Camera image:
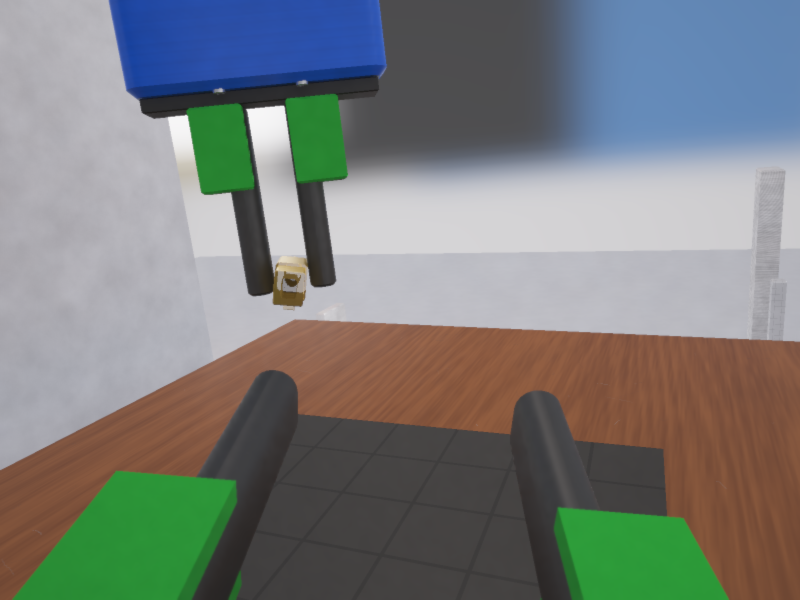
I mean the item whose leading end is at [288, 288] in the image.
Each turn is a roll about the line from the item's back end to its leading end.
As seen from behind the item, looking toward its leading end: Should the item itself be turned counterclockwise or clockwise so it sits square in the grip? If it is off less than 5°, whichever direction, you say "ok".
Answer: clockwise

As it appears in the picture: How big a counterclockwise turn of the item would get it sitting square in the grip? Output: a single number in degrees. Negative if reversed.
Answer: +13

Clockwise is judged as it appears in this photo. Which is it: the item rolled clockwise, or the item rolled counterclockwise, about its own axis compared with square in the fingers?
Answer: clockwise
